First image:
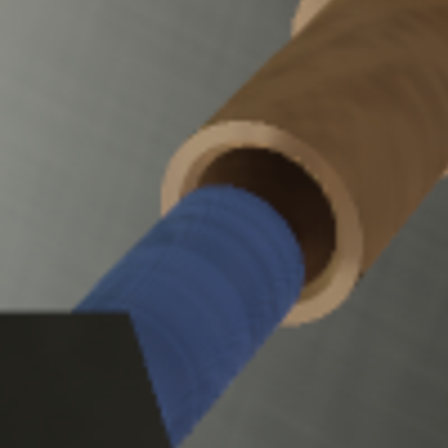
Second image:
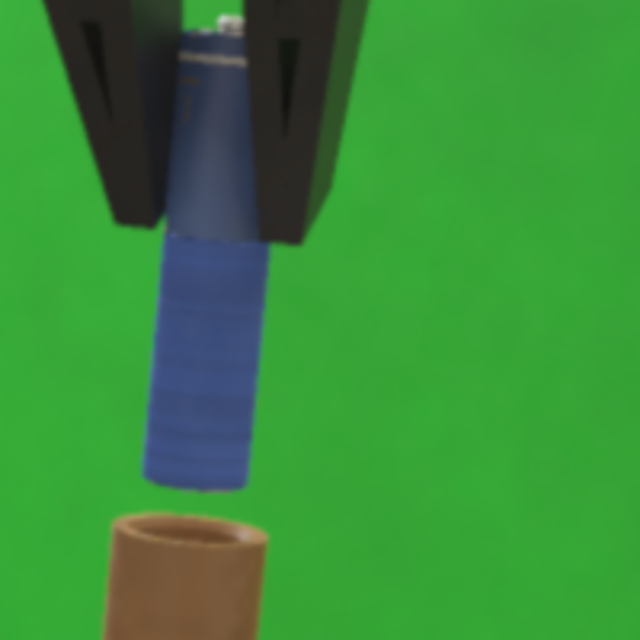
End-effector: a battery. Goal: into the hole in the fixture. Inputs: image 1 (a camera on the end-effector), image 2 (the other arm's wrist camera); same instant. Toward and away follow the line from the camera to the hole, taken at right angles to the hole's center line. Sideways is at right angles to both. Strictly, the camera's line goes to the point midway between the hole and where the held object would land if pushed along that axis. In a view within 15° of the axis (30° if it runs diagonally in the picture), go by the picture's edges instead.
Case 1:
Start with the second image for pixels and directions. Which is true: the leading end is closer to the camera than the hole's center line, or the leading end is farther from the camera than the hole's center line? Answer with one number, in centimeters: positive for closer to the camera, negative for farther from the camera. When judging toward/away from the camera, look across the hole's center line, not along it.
0.02
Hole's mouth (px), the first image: x=260, y=223
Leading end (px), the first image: x=235, y=254
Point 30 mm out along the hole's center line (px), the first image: x=64, y=440
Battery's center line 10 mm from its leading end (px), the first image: x=173, y=322
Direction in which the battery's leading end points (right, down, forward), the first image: [0.46, -0.22, 0.86]
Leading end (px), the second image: x=194, y=483
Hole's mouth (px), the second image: x=190, y=529
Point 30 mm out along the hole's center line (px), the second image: x=218, y=227
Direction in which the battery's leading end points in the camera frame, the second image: [-0.08, 0.98, 0.18]
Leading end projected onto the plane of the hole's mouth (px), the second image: x=189, y=530
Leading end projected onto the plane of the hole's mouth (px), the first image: x=262, y=224

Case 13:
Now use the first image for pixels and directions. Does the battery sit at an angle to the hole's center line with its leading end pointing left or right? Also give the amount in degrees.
0 deg
